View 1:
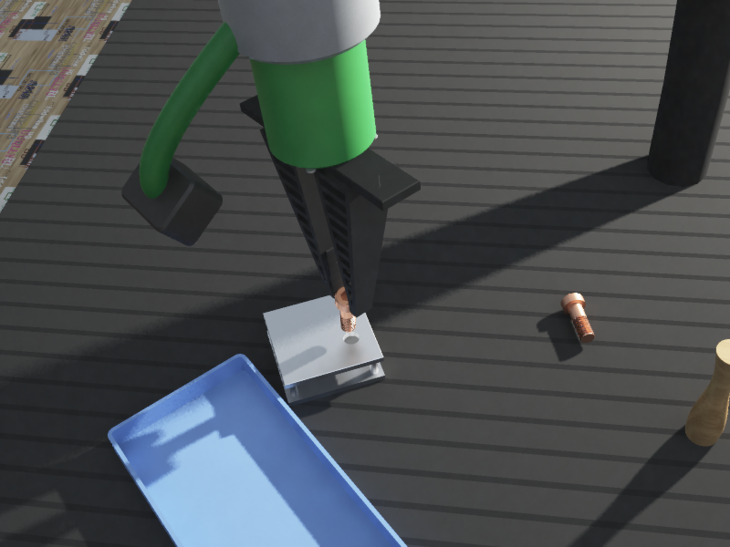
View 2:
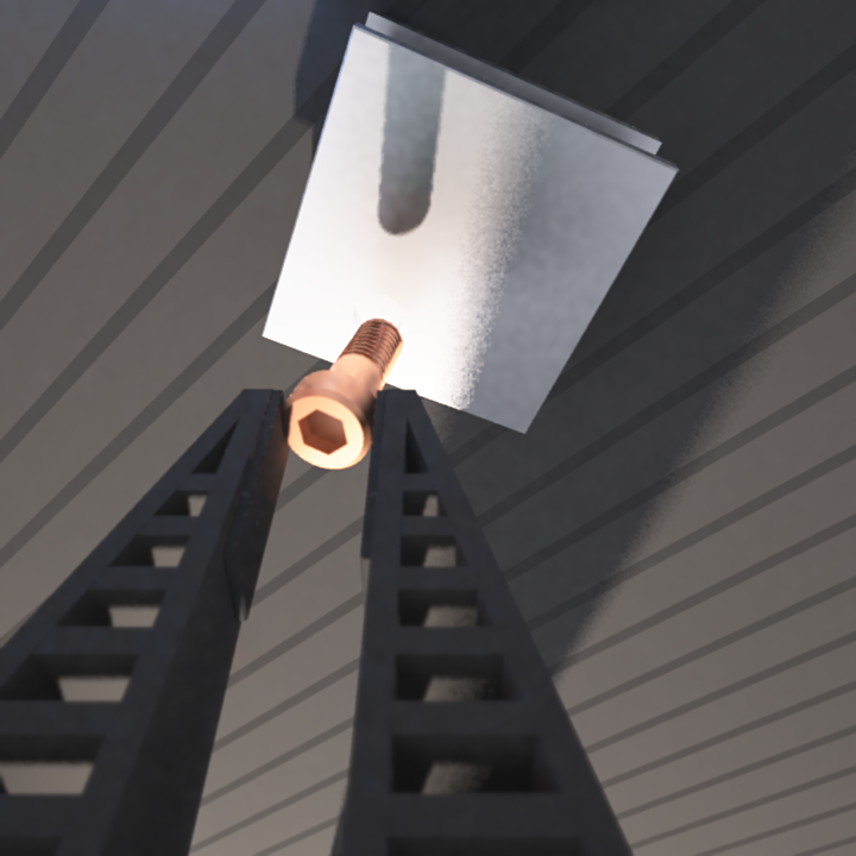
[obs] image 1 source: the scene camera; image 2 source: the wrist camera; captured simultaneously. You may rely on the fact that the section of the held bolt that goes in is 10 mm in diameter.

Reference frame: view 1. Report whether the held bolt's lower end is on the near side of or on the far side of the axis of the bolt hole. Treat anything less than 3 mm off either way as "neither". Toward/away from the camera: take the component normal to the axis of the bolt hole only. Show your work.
View 1: tip at (348, 326), bolt hole at (351, 338)
View 2: tip at (380, 339), bolt hole at (377, 316)
Let g be the gap along the axis, d the offset away from view 1's camera, and s the offset to the right in view 1
s ≈ -1.0 mm
In view 1 it looks 7.7 mm out along the axis: 0.63 g + 0.78 d = 7.7
In view 2 it looks 1.8 mm across the axis (right is positive): 0.96 d - 0.26 s = 1.8
Solving: g = 10.2 mm, d = 1.6 mm
Answer: neither

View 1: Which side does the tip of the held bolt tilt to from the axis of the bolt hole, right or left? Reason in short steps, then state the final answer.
Tip at (348, 326)
30 mm back along its center line: (347, 299)
If it were straight, that would be at (344, 294)
The difference has a component of 2.3 px right
At about 1.63 px/mm, that's 2.3 / 1.63 = 1.4 mm
Its tail end leans asin(1.4 / 30) = 3° that way, so its tip points left
Answer: left

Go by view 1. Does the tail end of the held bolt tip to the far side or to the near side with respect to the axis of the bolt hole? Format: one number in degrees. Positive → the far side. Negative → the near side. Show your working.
If it were straight, the held bolt would be seen about 40° from end-on
It's seen about 32° from end-on
Its tail end leans 40 - 32 = 8° to the near side, so its tip points to the far side
Answer: -8

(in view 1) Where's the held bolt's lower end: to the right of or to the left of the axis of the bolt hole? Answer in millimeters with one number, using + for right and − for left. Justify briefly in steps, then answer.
Tip at (348, 326), bolt hole at (351, 338)
Gap along the axis ≈ 10.4 mm
Pushed straight in, it lands at (349, 336)
Its miss has a component of 1.6 px left
Scale that way ≈ 1.55 px/mm
Offset = 1.6 / 1.55 = 1.0 mm
Answer: -1.0
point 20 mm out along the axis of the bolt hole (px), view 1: (348, 318)
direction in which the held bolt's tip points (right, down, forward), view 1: [0.00, 0.59, 0.81]
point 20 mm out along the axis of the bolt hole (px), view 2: (363, 363)
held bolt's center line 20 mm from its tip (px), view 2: (349, 388)
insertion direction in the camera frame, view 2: [0.08, -0.57, 0.82]
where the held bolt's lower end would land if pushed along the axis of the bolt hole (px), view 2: (386, 316)
